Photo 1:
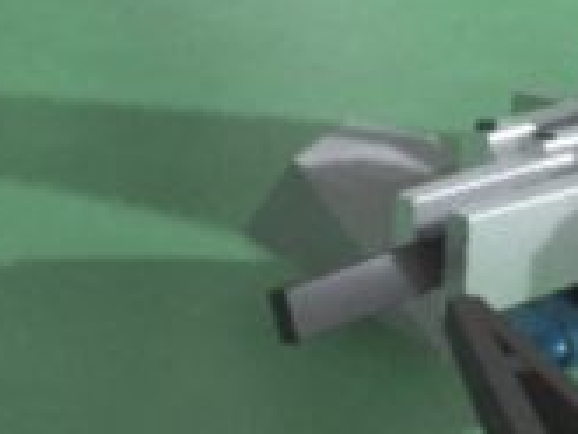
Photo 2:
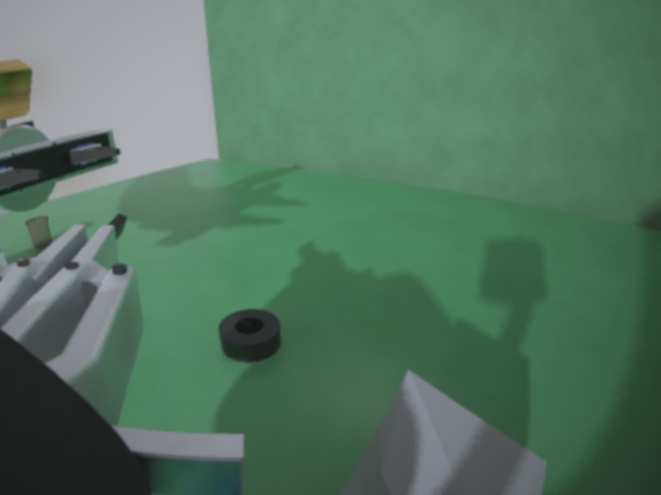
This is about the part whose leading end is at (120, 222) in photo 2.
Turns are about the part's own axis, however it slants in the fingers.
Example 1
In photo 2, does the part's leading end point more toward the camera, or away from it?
Away

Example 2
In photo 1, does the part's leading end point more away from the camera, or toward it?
Toward

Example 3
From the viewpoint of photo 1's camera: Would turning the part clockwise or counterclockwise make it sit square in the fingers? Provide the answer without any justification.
Clockwise
